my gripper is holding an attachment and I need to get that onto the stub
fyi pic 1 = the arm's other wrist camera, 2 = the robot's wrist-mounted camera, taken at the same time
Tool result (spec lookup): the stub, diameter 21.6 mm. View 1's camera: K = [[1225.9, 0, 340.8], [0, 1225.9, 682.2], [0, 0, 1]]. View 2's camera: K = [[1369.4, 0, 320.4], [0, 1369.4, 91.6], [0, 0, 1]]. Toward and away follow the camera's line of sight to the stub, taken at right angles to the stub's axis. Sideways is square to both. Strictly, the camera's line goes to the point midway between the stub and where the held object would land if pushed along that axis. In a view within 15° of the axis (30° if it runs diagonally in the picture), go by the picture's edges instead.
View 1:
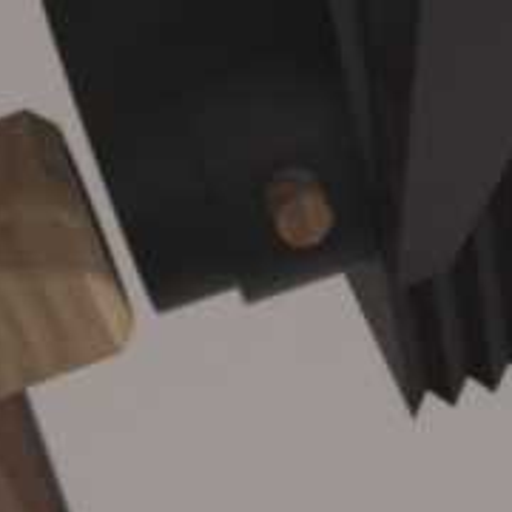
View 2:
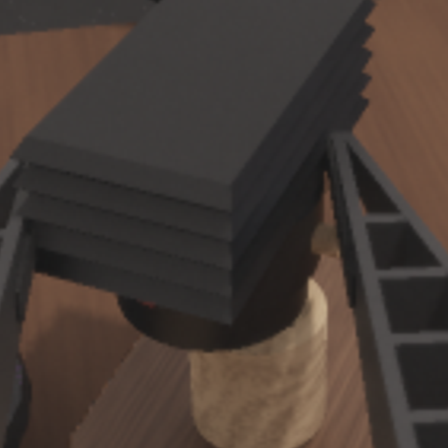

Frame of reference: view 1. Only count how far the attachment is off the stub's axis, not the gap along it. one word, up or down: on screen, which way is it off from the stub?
up
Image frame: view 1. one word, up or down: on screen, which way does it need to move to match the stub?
down
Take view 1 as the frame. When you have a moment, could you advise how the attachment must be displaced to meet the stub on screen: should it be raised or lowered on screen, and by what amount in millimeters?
Lowered, 5 mm
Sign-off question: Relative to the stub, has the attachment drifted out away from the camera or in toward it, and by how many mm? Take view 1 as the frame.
Out away from the camera, 4 mm
